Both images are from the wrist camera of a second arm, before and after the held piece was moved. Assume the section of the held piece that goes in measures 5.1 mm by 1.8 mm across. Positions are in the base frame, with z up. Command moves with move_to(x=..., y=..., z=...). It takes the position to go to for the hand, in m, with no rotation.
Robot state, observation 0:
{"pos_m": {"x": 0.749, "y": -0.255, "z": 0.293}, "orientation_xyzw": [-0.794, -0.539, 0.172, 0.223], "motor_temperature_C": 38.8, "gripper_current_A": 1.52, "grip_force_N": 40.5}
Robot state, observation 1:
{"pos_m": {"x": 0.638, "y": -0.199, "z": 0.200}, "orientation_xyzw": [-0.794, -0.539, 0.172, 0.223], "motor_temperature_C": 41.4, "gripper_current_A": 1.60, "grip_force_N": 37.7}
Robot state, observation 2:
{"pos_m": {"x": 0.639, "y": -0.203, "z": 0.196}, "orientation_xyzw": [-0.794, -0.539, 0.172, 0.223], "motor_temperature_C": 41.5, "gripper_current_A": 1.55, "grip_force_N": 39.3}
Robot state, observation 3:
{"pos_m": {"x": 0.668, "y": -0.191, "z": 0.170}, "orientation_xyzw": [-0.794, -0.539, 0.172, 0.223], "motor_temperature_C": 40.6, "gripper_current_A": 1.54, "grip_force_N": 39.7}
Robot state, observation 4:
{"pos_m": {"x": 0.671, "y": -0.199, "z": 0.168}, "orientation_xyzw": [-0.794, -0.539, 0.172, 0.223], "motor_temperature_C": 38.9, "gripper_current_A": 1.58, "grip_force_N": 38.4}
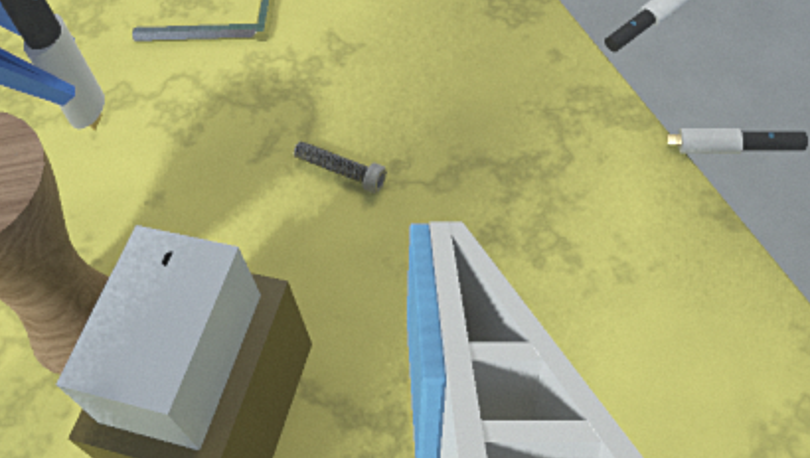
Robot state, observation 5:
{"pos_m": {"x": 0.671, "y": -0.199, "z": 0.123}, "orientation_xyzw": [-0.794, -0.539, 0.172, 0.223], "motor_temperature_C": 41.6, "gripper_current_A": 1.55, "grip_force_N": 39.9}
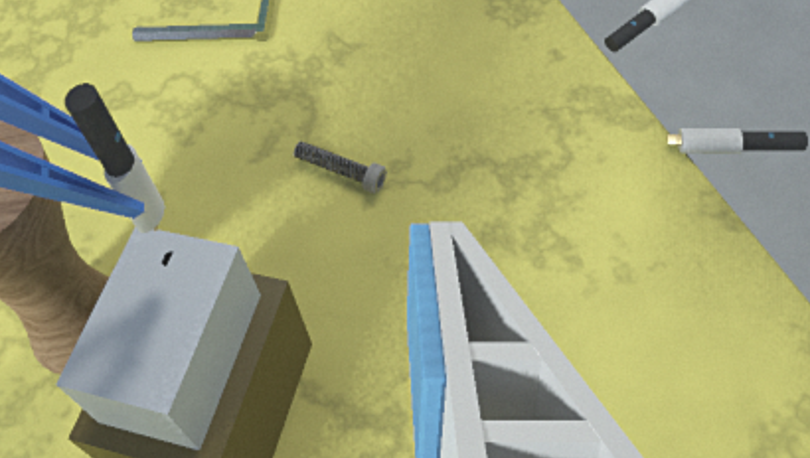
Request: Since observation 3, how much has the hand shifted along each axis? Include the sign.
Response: {"x": 0.003, "y": -0.008, "z": -0.047}

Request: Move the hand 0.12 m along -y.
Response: move_to(x=0.671, y=-0.319, z=0.123)
